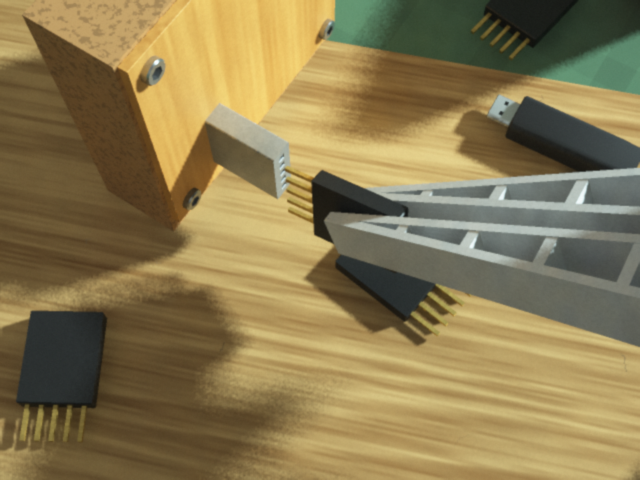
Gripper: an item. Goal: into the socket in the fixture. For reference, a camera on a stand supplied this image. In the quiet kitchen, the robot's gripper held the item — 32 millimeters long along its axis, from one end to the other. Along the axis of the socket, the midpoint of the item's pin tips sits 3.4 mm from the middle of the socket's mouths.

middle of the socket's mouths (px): (282, 171)
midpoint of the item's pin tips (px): (287, 189)
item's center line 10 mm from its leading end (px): (321, 204)
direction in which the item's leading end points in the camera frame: [-0.83, -0.39, 0.39]
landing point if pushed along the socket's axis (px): (276, 182)
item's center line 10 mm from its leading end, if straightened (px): (321, 209)
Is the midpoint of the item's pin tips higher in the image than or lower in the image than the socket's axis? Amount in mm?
lower, 3.1 mm
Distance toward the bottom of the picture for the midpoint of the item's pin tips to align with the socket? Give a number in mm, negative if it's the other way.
-3.1
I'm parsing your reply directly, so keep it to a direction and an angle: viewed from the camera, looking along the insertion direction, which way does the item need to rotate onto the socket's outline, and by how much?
counterclockwise 15°
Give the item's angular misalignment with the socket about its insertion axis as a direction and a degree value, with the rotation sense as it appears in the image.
clockwise 15 deg
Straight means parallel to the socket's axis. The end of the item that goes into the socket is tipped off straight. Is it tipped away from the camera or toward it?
away
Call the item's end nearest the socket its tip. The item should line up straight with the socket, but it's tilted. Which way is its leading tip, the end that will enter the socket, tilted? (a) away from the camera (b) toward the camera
a
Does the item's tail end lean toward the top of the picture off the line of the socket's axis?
yes
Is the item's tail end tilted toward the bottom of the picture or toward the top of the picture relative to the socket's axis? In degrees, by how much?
up, 5°
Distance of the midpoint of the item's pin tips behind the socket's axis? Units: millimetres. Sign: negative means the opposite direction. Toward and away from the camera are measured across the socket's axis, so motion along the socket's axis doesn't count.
-0.5
